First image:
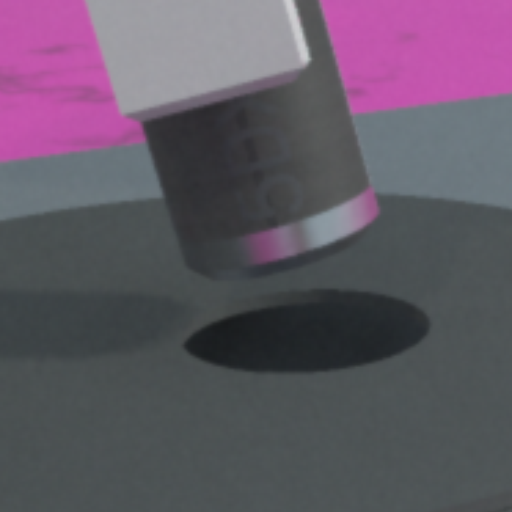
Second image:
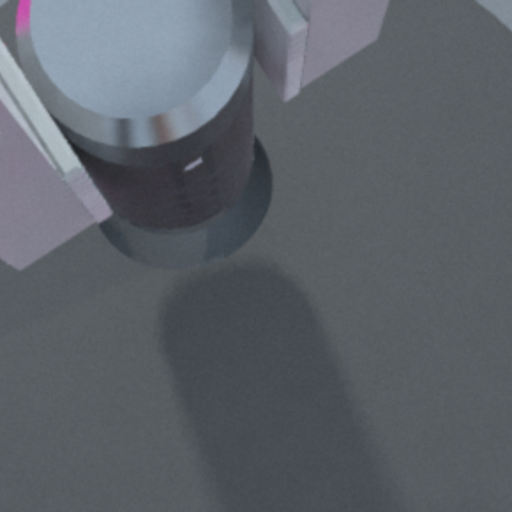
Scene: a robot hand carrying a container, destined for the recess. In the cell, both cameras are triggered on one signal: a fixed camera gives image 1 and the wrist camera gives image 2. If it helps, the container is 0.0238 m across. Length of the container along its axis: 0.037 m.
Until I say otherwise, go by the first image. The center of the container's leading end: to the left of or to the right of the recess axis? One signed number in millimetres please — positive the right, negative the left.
-2

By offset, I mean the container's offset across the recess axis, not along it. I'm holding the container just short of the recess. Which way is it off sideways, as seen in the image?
Left.

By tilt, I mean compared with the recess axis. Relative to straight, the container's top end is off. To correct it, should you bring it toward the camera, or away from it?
toward

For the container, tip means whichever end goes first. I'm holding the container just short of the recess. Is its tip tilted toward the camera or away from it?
Toward the camera.

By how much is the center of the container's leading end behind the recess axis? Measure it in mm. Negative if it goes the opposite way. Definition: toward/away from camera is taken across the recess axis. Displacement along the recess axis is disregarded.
+1

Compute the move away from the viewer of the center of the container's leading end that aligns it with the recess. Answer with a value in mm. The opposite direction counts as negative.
-1
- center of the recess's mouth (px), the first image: (305, 329)
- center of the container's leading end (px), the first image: (286, 252)
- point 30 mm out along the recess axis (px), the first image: (289, 83)
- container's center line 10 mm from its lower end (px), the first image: (263, 171)
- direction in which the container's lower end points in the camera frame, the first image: [0.25, 0.92, 0.31]
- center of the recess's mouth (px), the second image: (181, 185)
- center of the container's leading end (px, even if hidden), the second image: (173, 159)
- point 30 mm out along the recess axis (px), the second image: (143, 49)
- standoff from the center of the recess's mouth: 10 mm
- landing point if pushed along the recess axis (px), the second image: (183, 194)
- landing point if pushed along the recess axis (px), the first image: (292, 328)

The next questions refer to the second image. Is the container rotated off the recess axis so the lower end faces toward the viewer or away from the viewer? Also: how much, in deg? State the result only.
away, 13°

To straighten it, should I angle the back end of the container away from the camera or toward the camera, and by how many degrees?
Away from the camera, 13 degrees
